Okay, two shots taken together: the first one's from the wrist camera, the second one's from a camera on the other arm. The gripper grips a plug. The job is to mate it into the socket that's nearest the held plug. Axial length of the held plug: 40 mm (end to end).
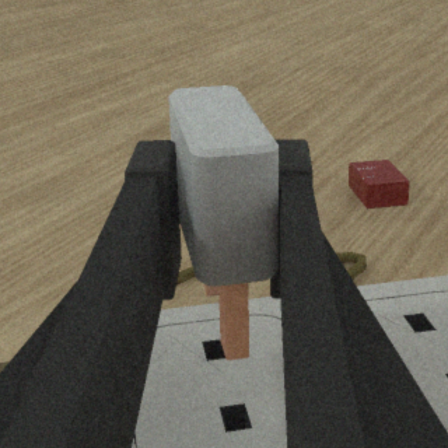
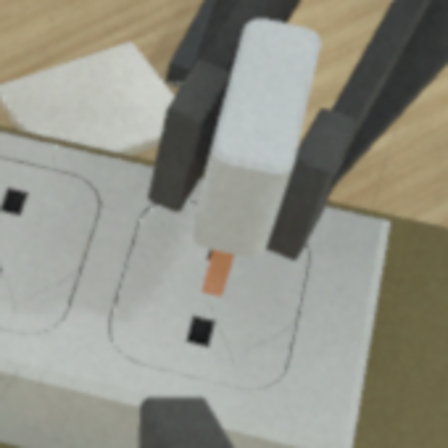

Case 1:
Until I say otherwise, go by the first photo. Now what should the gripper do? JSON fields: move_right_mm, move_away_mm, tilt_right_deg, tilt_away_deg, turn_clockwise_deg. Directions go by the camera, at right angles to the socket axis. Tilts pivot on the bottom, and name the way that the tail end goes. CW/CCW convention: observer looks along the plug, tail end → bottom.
{"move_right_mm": -0.1, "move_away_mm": 0.4, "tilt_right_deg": 0, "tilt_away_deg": 0, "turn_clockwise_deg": 0}
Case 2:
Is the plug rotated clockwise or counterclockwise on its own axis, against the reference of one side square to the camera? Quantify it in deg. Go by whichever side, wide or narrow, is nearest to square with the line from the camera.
9 deg counterclockwise
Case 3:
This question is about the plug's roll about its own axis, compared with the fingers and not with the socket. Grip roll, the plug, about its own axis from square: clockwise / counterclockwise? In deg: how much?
12 deg counterclockwise
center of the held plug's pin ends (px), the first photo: (223, 317)
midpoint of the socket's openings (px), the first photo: (225, 381)
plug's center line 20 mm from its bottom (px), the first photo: (221, 220)
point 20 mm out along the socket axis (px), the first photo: (222, 291)
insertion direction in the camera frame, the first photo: [0.01, 0.93, 0.36]
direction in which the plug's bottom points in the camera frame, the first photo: [0.01, 0.93, 0.36]
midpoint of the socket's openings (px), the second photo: (211, 290)
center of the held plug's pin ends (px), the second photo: (224, 242)
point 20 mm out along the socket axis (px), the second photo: (230, 225)
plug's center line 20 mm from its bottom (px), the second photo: (245, 170)
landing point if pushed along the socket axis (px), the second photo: (211, 288)
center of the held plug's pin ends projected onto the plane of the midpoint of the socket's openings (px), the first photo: (225, 382)
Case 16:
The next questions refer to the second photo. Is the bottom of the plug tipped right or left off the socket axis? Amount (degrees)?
0 deg
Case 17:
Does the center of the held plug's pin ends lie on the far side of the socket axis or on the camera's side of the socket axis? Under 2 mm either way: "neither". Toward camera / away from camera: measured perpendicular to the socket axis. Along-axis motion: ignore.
neither
